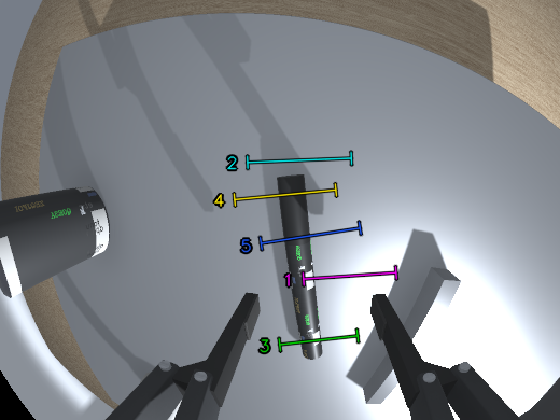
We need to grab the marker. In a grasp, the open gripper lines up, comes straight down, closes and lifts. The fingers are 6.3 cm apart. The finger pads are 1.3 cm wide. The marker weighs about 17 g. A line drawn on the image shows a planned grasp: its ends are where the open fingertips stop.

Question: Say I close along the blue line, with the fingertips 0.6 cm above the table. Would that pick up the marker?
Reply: Yes
